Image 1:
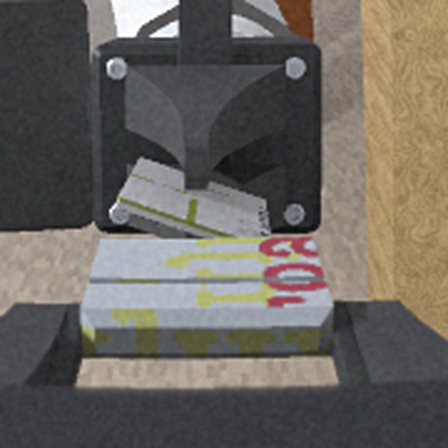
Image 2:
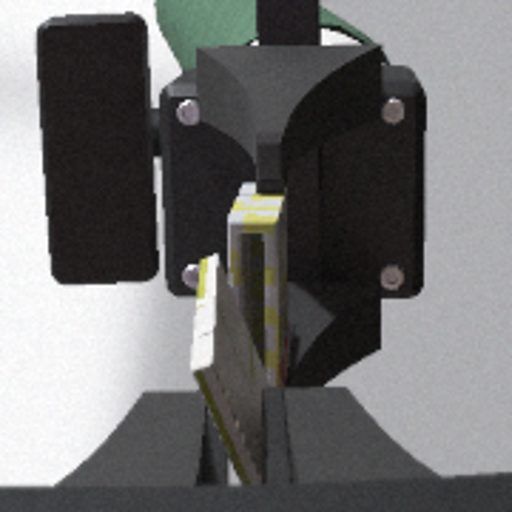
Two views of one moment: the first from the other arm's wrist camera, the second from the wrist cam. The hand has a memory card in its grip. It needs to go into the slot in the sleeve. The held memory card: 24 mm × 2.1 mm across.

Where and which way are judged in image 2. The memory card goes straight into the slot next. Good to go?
No. Swing the memory card's tail end 6 degrees to the left, pivoting on its leading end. Turn it 19 degrees clockwise, as seen from its tail end. Move the memory card 2 mm away from the viewer. Then push it straight in.
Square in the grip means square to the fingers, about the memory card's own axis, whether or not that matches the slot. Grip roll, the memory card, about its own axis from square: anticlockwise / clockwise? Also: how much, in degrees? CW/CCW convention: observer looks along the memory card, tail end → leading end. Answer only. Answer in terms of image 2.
Anticlockwise, 19 degrees
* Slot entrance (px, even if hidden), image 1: (206, 259)
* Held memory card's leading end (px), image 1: (193, 228)
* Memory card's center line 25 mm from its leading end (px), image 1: (199, 192)
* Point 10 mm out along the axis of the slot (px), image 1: (206, 233)
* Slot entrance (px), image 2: (253, 324)
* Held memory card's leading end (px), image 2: (245, 344)
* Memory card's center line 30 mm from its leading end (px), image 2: (248, 464)
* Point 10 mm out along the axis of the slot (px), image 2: (247, 351)
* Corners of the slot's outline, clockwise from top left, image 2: (241, 234), (263, 234), (266, 409), (244, 409)
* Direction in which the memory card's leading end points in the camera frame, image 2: [0.01, -0.20, 0.98]
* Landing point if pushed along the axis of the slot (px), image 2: (253, 311)
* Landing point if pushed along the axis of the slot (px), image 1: (192, 259)
